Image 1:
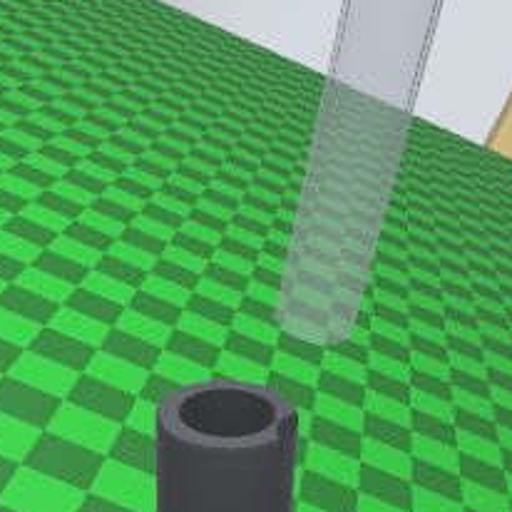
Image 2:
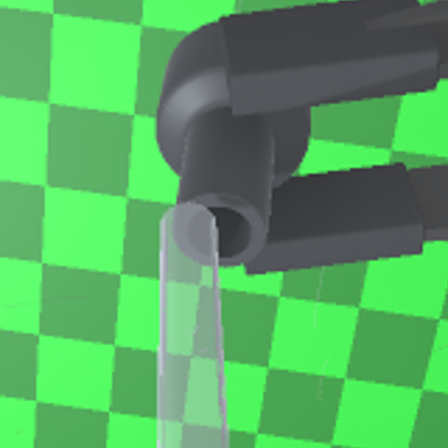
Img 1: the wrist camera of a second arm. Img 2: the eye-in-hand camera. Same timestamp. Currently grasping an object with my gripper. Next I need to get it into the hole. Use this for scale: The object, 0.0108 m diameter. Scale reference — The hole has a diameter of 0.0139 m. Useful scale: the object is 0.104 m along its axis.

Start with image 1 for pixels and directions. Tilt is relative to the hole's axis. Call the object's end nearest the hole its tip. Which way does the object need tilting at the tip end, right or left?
Right

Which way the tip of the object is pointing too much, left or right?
It points too much to the left.

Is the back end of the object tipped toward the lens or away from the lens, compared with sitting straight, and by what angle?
Toward the lens, 7°

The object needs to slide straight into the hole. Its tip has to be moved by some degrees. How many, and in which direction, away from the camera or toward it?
7 degrees, toward the camera.

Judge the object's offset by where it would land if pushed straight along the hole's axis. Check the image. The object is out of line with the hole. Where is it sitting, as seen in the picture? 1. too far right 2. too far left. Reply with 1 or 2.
1

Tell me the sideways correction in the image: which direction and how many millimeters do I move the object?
Left, 11 mm

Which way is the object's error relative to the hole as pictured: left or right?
Right

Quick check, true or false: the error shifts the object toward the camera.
False

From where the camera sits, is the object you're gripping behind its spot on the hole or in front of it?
Behind
